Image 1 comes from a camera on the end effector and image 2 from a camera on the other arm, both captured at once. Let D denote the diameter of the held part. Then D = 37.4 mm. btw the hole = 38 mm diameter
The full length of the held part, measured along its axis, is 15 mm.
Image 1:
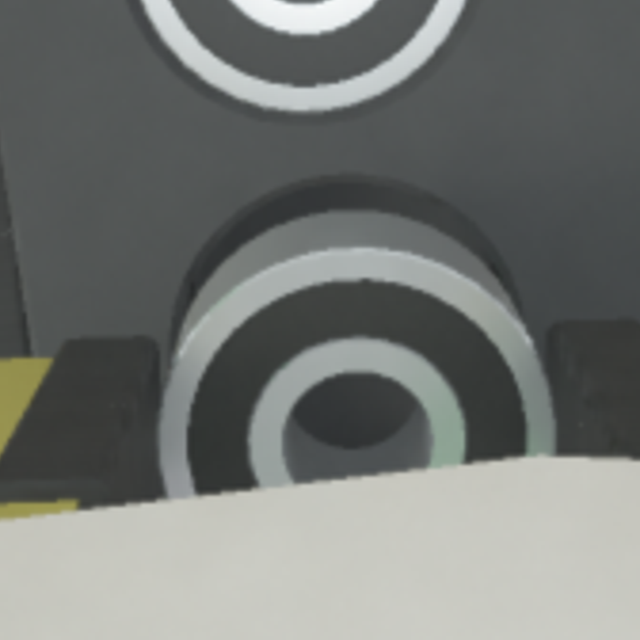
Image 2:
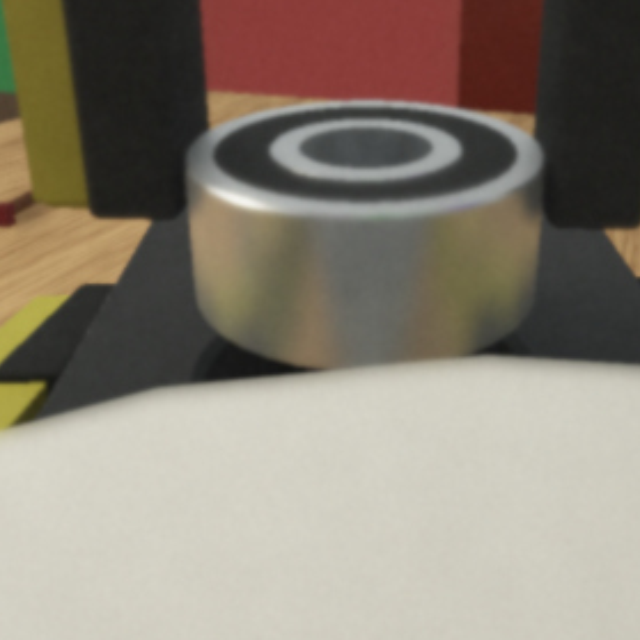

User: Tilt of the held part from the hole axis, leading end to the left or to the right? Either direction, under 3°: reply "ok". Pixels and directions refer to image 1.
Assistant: ok

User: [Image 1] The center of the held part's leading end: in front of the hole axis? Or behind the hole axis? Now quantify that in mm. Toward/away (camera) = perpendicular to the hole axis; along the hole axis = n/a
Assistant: 0 mm

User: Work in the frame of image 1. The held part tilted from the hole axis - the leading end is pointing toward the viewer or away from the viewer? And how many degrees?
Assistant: 0°
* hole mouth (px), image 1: (348, 348)
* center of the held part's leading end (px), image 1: (352, 385)
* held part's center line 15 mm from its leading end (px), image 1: (357, 441)
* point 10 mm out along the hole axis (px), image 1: (350, 379)
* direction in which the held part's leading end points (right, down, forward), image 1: [-0.03, -0.19, 0.98]
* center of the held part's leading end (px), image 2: (366, 275)
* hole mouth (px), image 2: (365, 367)
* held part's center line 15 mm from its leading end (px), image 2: (366, 149)
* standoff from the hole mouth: 12 mm
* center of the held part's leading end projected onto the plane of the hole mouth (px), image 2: (367, 367)
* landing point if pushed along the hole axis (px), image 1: (349, 347)
